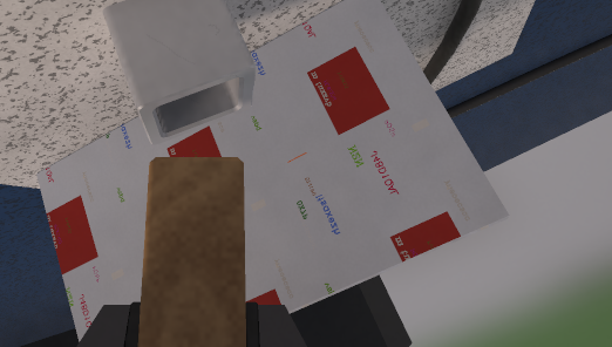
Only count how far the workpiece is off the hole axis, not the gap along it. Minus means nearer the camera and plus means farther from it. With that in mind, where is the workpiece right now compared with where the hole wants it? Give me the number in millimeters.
-4.2 mm
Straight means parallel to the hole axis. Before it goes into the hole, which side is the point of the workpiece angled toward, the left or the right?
It's angled toward the right.
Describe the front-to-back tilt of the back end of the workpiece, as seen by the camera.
Leaning toward the camera
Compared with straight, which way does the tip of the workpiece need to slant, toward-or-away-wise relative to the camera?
Toward the camera
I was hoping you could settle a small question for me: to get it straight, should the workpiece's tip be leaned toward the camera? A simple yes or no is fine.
Yes
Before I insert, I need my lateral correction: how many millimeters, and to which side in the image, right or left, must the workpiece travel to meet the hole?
5.1 mm, right
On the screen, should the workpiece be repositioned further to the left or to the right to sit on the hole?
It should be repositioned further to the right.
